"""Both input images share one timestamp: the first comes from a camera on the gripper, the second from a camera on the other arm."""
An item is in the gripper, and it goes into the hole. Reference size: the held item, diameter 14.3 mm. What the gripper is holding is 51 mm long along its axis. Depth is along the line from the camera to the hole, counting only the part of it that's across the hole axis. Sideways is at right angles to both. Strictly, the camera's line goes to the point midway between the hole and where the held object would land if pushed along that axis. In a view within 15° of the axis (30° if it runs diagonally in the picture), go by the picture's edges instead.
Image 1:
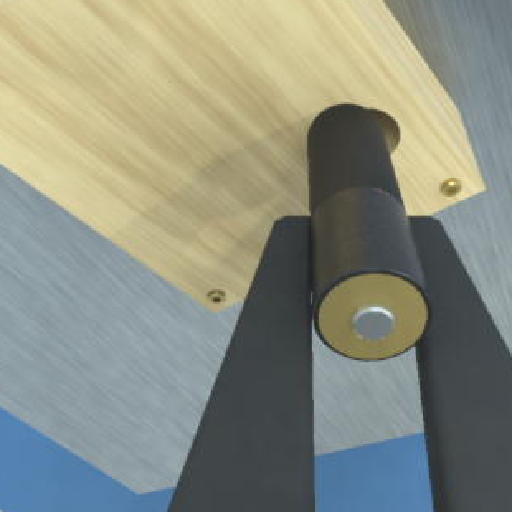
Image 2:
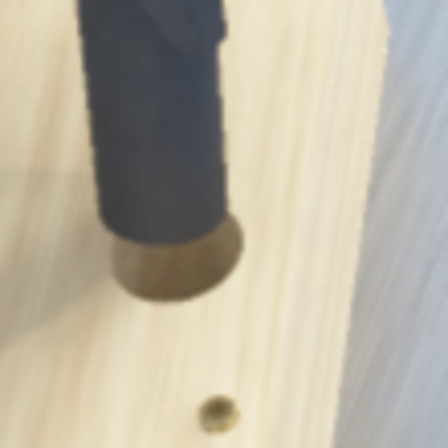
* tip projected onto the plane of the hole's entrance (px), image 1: (344, 130)
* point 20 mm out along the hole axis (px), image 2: (130, 129)
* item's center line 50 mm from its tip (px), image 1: (372, 318)
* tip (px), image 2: (164, 209)
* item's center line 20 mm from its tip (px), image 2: (150, 55)
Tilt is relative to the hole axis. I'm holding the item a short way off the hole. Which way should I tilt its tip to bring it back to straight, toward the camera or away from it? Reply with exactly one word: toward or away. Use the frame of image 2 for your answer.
away
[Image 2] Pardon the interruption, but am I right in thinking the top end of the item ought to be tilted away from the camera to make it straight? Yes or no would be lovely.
No
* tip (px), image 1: (345, 138)
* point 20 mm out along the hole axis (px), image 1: (374, 216)
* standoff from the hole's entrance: 2.3 mm
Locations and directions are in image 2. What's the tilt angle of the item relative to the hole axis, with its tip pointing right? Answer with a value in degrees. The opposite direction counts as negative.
-13
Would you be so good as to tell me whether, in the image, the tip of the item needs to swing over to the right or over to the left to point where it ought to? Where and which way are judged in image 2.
It needs to swing 13° over to the right.
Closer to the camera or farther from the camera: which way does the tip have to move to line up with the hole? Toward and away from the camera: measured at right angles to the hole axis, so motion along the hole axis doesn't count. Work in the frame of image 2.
closer
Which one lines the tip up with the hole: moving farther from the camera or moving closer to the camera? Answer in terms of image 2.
closer
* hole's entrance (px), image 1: (361, 138)
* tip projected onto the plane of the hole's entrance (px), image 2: (169, 222)
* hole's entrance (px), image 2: (177, 249)
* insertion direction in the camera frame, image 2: [0.07, 0.56, 0.83]
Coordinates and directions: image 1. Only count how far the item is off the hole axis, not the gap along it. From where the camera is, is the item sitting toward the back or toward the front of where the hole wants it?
front
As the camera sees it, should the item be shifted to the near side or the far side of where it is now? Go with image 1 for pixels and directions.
the far side
